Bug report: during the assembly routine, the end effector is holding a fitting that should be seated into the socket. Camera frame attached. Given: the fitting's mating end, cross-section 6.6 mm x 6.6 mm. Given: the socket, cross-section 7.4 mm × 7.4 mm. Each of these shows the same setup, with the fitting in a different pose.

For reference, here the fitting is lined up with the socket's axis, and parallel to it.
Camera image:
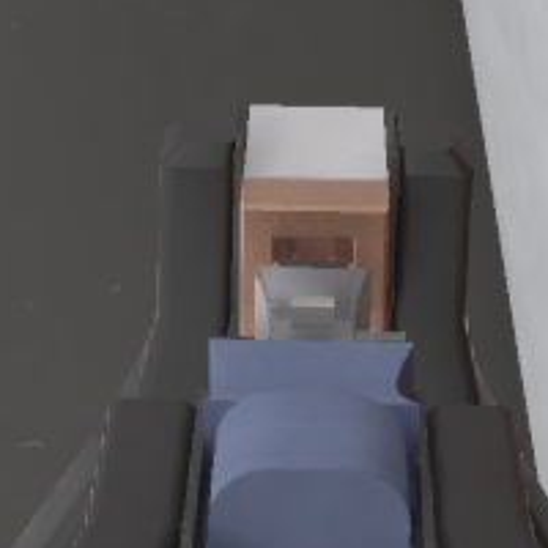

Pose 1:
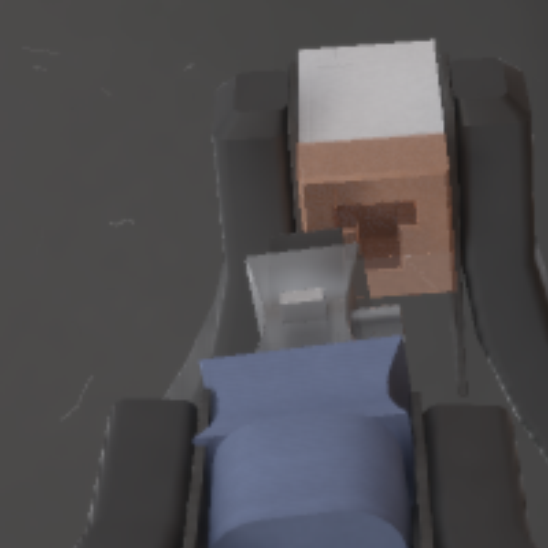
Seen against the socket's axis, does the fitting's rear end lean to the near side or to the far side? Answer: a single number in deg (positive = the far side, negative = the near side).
0
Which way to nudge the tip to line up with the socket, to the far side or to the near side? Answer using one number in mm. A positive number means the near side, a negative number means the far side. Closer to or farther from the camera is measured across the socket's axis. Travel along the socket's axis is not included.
0.1
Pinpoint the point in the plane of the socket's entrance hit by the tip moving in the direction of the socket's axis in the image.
(311, 241)

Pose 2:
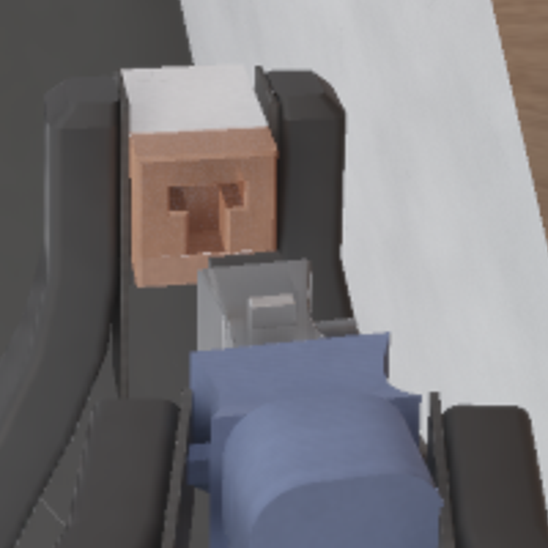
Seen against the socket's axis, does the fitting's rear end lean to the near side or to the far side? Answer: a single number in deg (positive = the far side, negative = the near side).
3
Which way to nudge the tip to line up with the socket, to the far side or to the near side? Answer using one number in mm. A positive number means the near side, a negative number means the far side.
0.5
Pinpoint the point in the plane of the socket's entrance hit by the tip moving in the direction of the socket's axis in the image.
(222, 220)

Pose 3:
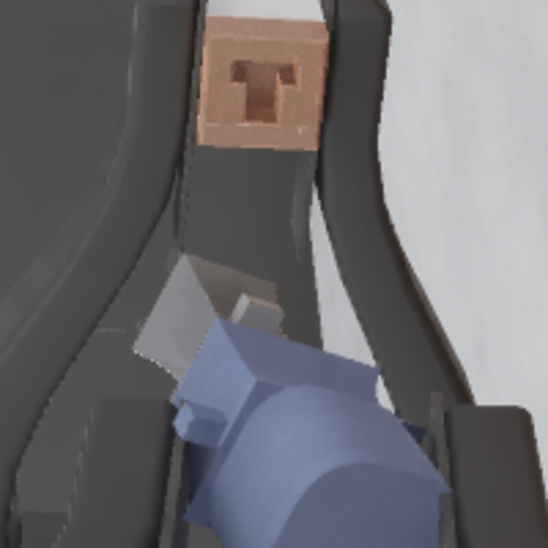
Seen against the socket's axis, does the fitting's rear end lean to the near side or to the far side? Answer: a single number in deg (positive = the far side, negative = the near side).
4
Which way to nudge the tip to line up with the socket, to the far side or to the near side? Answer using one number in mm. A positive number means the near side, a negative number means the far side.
-2.3
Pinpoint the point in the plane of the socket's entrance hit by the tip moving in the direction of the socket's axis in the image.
(173, 87)

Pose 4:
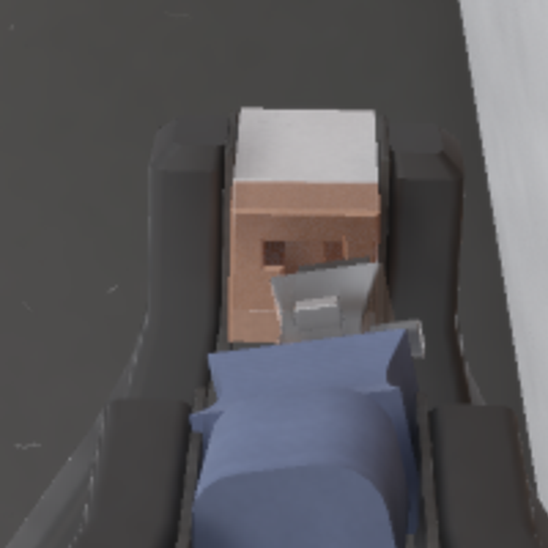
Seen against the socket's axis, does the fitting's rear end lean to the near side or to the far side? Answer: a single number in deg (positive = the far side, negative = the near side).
0
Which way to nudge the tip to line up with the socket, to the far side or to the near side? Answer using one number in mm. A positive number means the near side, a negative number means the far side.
0.1
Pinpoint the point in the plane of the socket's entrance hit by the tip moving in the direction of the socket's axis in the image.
(341, 280)

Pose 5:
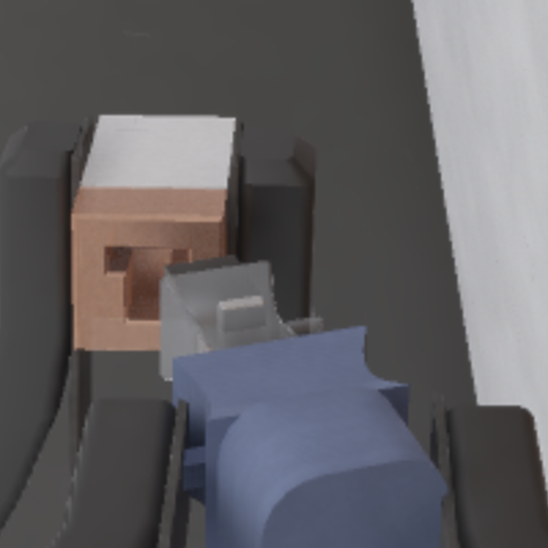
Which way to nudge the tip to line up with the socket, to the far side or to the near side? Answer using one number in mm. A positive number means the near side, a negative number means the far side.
-0.9
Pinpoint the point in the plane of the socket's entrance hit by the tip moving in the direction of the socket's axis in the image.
(199, 284)

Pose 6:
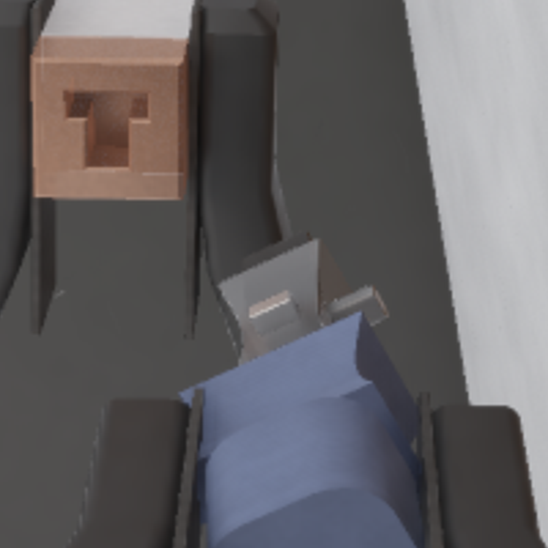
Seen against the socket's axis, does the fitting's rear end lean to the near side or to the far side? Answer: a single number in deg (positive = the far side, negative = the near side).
7
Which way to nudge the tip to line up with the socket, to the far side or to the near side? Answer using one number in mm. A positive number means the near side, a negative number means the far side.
9.4
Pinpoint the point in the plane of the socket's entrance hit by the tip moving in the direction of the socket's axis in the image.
(290, 253)

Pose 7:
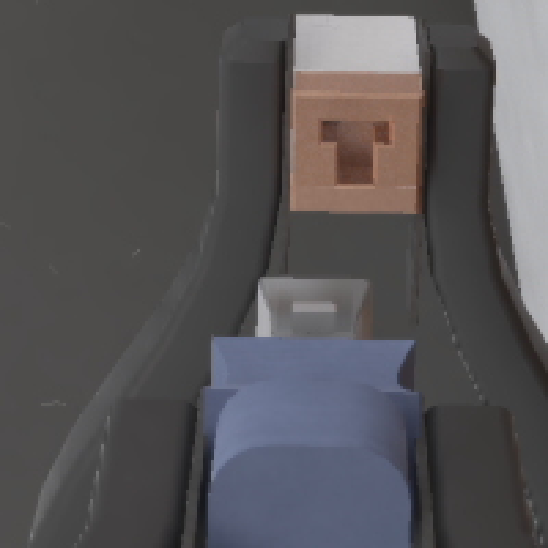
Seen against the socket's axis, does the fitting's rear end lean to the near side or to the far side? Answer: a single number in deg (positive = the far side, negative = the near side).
-5
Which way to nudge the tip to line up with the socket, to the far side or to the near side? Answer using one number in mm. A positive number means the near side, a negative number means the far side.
2.0
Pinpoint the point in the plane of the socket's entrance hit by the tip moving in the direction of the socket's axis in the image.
(317, 171)
